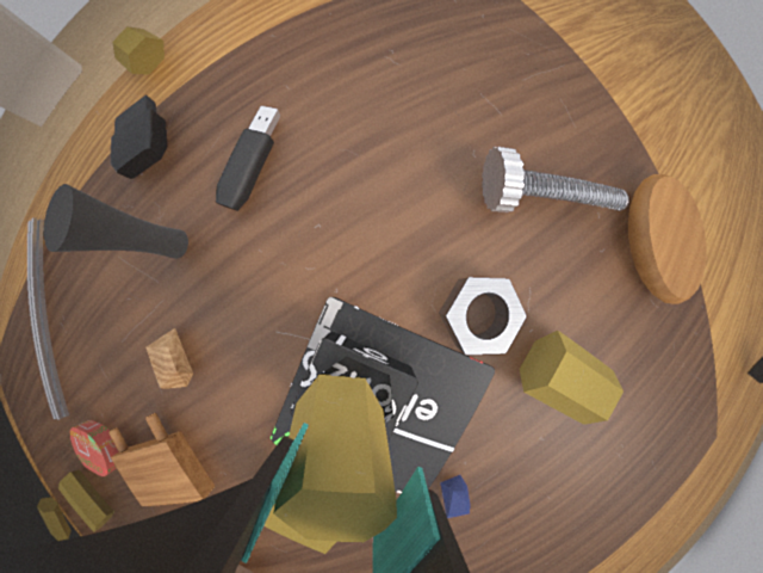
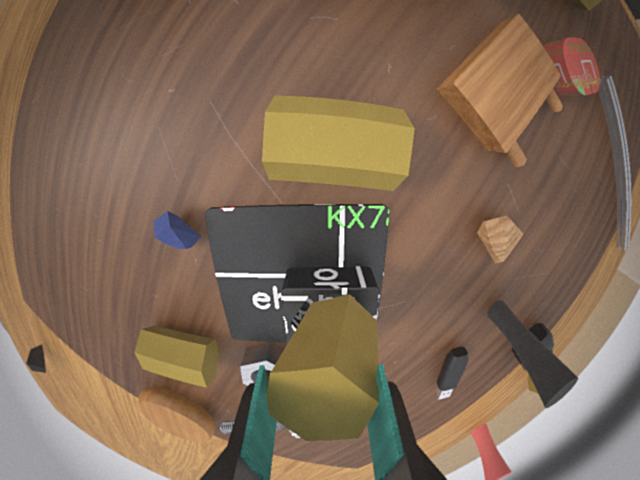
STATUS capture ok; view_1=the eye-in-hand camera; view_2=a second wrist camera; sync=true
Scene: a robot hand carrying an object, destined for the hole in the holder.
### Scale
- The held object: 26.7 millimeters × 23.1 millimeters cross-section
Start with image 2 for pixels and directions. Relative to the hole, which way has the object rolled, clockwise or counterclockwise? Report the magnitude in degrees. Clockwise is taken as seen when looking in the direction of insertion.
18° counterclockwise
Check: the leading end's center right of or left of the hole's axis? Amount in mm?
3.1 mm right
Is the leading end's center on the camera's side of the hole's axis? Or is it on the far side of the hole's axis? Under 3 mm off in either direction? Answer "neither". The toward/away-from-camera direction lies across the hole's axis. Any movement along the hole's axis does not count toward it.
neither
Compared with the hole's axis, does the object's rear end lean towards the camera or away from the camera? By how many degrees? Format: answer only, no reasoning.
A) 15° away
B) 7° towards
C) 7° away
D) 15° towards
D
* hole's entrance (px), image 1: (352, 400)
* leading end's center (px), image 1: (339, 407)
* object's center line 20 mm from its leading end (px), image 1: (338, 455)
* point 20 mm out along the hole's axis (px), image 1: (346, 427)
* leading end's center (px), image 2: (339, 328)
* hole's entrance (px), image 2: (330, 322)
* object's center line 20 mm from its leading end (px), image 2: (331, 360)
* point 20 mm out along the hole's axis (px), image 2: (332, 363)
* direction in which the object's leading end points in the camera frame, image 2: [0.19, -0.14, 0.97]
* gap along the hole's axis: 5.1 mm
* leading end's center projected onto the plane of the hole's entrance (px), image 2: (338, 319)
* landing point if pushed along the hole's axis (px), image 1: (341, 401)
